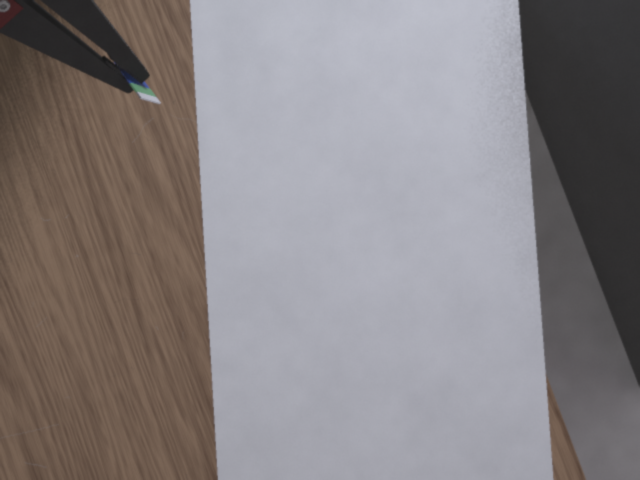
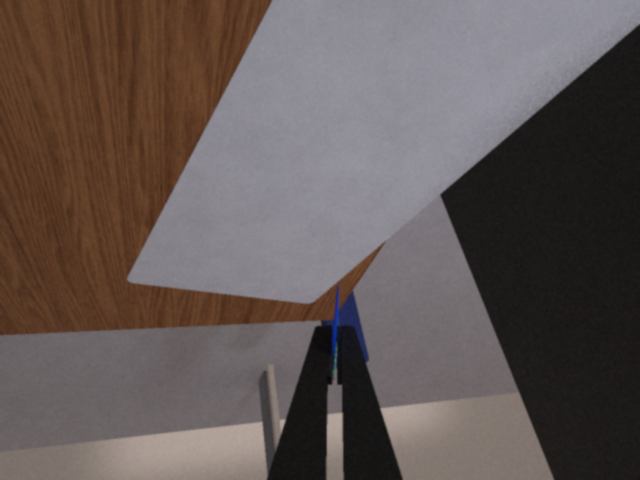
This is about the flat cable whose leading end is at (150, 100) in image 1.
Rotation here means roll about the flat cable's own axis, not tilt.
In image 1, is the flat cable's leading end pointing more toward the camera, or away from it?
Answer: Toward
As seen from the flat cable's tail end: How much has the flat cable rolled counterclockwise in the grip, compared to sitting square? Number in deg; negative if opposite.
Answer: -5
